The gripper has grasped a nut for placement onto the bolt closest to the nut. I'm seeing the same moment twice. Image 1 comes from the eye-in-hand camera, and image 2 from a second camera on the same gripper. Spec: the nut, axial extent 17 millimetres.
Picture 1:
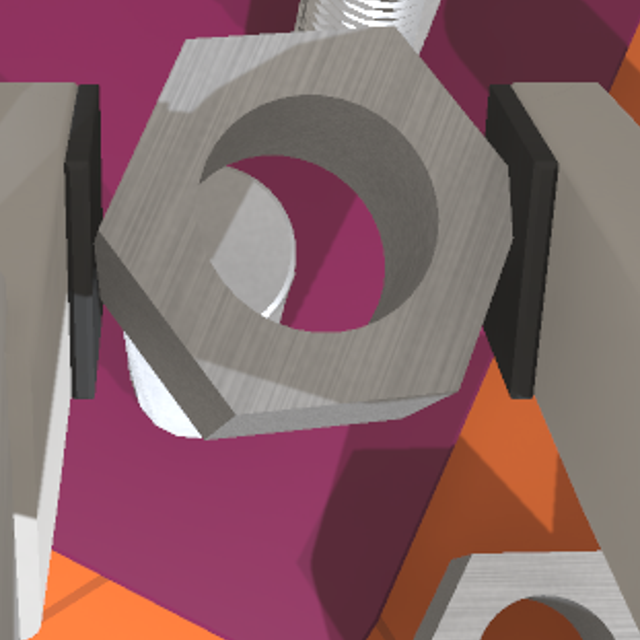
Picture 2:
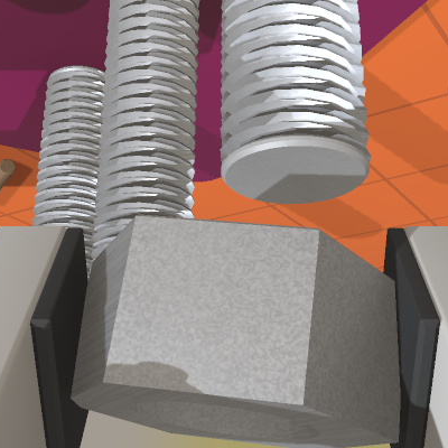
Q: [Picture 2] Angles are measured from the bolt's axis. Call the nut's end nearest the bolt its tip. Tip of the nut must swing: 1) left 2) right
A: 1
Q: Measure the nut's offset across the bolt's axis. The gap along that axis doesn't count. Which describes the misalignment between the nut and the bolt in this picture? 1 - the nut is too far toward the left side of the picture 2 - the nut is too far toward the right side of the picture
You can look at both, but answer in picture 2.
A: 1
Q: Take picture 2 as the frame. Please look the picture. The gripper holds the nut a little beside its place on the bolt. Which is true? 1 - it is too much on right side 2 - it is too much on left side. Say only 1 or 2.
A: 2
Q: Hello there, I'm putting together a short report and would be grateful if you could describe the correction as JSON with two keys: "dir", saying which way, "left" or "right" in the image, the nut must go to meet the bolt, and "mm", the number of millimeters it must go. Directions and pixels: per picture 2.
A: {"dir": "right", "mm": 6}
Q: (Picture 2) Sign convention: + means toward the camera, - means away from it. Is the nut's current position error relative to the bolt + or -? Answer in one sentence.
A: The error is +.
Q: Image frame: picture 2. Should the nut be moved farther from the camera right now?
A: Yes
